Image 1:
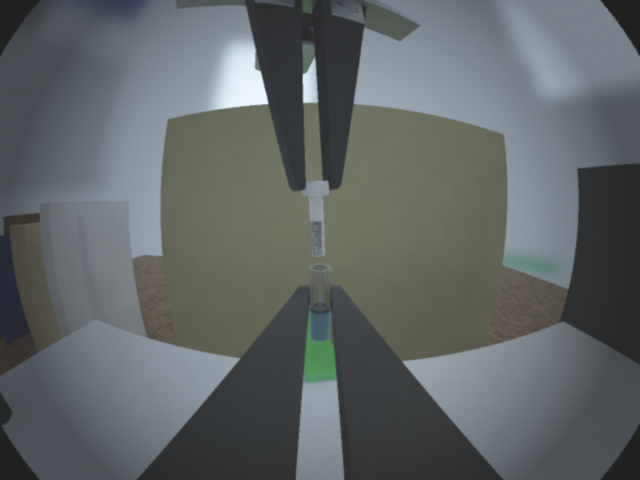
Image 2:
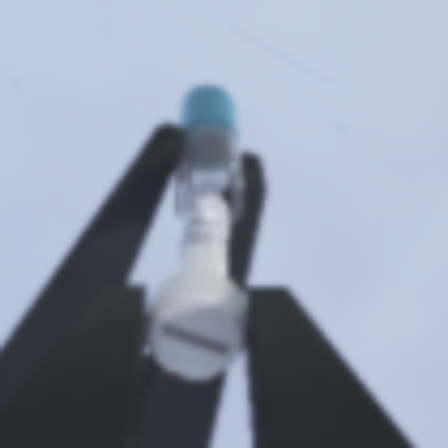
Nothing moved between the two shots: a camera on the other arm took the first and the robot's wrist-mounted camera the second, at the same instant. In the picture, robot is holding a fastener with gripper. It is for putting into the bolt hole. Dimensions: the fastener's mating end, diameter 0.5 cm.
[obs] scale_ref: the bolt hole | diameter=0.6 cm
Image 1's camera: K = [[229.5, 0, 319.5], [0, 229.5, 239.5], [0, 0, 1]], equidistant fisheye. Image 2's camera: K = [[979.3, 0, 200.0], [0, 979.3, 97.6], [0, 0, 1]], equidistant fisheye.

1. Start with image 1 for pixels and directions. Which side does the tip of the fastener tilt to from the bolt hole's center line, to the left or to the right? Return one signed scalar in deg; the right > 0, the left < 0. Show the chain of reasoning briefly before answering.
Tip at [318, 254]
20 mm back along its center line: [316, 201]
If it were straight, that would be at [318, 201]
The difference has a component of 2.3 px to the left
At about 2.8 px/mm, that's 2.3 / 2.8 = 0.8 mm
Its back end leans asin(0.8 / 20) = 2° that way, so its tip points to the right
So: +2
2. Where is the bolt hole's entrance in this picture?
[320, 267]
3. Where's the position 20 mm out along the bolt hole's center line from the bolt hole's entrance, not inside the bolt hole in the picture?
[320, 214]
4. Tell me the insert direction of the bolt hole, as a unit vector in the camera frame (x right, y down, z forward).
[0.00, 0.97, 0.25]
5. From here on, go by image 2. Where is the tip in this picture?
[207, 211]
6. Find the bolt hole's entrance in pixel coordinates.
[208, 202]
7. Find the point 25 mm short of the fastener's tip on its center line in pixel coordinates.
[196, 326]
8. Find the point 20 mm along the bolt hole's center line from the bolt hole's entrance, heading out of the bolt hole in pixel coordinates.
[209, 285]
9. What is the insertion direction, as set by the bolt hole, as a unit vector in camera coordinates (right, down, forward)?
[0.00, -0.34, 0.94]
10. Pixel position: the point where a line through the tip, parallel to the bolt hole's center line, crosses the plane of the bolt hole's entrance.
[207, 193]
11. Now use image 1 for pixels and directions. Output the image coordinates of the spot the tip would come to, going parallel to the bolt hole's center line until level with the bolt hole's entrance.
[318, 266]
